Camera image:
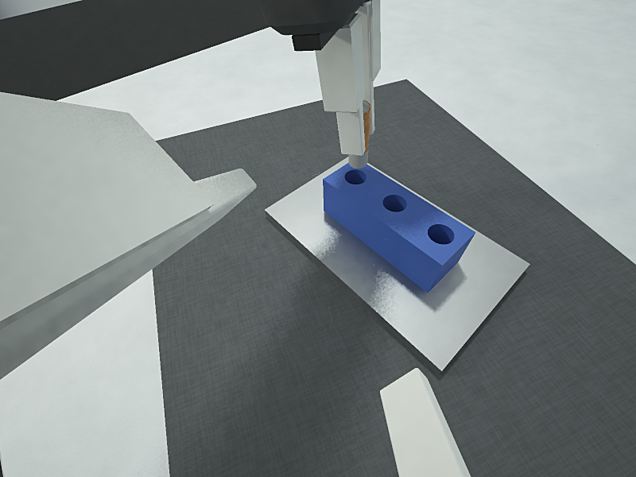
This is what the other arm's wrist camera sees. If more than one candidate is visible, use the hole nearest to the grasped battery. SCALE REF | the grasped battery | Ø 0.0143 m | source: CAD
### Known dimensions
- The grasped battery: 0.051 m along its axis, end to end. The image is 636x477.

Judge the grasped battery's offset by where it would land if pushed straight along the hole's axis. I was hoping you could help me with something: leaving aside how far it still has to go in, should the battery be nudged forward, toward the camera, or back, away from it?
forward
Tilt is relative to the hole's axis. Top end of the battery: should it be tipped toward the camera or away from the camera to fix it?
away
